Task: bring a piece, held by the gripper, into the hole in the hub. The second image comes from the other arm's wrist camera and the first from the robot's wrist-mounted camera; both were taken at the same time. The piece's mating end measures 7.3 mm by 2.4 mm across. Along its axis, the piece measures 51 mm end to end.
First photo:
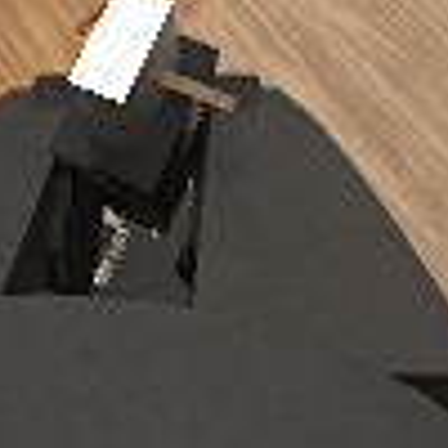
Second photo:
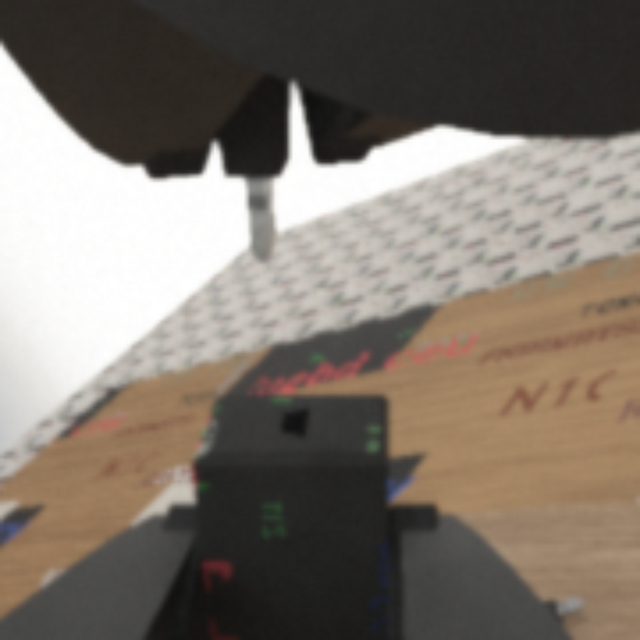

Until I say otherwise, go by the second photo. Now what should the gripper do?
Shift the piece 2.3 mm right and 0.8 mm farther from the camera. Then push it straight in.

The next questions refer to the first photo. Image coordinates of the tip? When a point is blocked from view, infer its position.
(163, 215)

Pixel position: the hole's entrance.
(191, 257)

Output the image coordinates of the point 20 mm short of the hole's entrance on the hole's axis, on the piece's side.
(183, 215)

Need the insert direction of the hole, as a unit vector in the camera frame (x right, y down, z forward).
[-0.01, 0.35, 0.94]

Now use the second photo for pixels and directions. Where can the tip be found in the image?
(263, 257)

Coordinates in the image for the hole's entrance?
(294, 422)

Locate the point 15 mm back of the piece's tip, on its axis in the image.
(253, 110)

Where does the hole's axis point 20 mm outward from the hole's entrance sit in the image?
(284, 259)

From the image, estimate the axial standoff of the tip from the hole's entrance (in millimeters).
20.6 mm

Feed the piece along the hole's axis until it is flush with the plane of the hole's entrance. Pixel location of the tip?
(275, 425)

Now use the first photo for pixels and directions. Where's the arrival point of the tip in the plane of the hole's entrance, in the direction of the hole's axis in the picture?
(173, 258)
